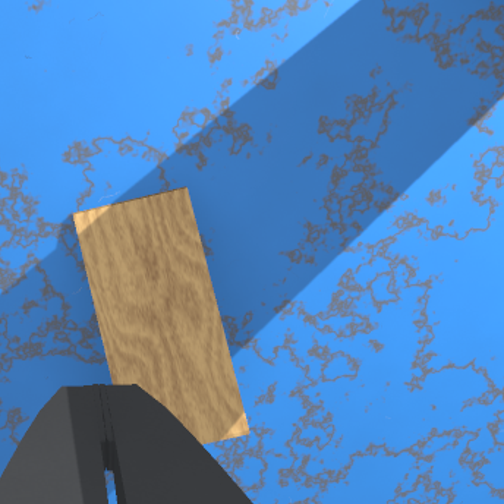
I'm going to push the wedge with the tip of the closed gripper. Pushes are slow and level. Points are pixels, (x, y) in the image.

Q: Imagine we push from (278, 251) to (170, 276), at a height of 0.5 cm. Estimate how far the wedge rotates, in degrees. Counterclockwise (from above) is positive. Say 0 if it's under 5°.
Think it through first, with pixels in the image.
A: In the image, it goes mostly left.
The center of mass is at (162, 342). Projected to the push's height, it's at (159, 334).
The push's line passes above the center of mass.
Pushing left, above the center of mass, turns it counterclockwise.
Answer: 27
